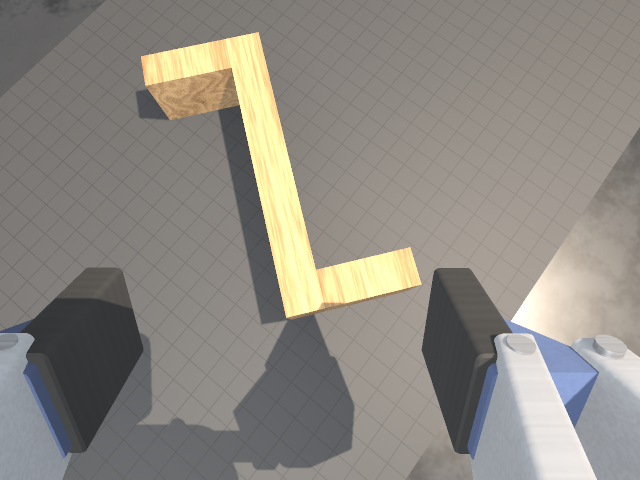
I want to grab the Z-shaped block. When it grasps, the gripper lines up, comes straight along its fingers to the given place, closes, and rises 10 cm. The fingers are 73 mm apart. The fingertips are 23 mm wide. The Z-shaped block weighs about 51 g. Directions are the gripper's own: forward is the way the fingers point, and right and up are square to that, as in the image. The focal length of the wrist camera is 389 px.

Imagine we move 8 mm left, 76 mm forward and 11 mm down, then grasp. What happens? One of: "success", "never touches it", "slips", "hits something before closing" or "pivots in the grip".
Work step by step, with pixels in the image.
Open fingertips: [197, 224] and [364, 224]
Their height above the table: 13 mm
Way in: a finger hits the Z-shaped block at [390, 286].
Answer: hits something before closing
